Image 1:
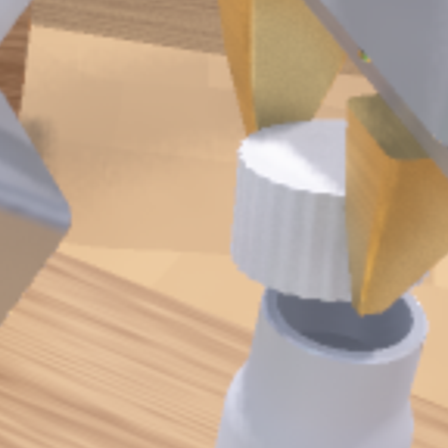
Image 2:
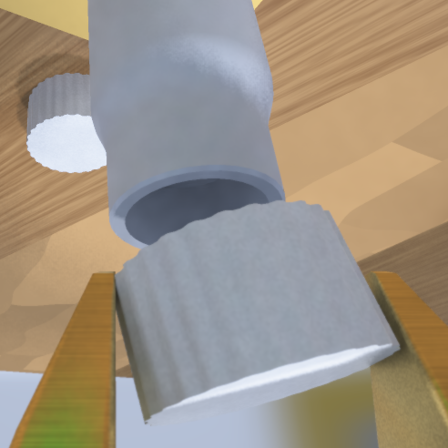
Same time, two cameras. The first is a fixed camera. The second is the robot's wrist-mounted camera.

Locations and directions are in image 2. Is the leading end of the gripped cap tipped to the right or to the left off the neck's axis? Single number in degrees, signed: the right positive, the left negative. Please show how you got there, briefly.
Leading end at (220, 263)
20 mm back along its center line: (258, 365)
If it were straight, that would be at (236, 368)
The difference has a component of 22.3 px to the right
At about 5.9 px/mm, that's 22.3 / 5.9 = 3.8 mm
Its tail end leans asin(3.8 / 20) = 11° that way, so its leading end points to the left
Final answer: -11
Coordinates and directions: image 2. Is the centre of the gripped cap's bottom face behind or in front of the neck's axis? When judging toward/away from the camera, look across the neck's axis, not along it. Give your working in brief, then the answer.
Image 2: leading end at (220, 263), neck at (196, 218)
Image 1: leading end at (329, 258), neck at (344, 309)
Let g be the gap along the axis, d the offset away from image 2's camera, and s the offset to the right in image 2
s ≈ 3.4 mm
In image 2 it looks 9.3 mm out along the axis: 0.88 g + 0.48 d - 0.01 s = 9.3
In image 1 it looks -5.8 mm across the axis (right is positive): 0.67 d - 0.74 s = -5.8
Solving: g = 13.3 mm, d = -4.9 mm
Final answer: In front
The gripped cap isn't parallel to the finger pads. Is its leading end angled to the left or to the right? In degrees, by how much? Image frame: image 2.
Left, 14°
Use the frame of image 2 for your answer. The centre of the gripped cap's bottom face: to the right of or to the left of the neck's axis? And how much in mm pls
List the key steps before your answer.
Leading end at (220, 263), neck at (196, 218)
Gap along the axis ≈ 13.3 mm
Pushed straight on, it lands at (210, 204)
Its miss has a component of 16.4 px to the right
Scale that way ≈ 4.83 px/mm
Offset = 16.4 / 4.83 = 3.4 mm
Final answer: Right, 3.4 mm
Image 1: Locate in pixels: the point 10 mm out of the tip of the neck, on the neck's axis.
(353, 273)
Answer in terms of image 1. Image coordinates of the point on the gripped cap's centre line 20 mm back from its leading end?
(338, 174)
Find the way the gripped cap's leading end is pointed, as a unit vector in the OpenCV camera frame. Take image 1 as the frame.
[-0.01, 0.87, 0.49]
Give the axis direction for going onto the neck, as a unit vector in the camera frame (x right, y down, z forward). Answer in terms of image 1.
[-0.07, 0.76, 0.64]
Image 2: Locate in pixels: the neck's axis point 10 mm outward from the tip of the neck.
(202, 260)
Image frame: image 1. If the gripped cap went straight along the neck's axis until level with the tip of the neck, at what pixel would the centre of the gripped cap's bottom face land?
(318, 307)
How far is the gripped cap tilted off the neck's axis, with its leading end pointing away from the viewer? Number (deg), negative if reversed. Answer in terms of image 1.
-9
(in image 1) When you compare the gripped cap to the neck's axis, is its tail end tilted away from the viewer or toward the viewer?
Away
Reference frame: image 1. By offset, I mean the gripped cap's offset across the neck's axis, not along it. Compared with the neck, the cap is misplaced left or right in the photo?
Left
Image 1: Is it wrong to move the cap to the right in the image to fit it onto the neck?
No
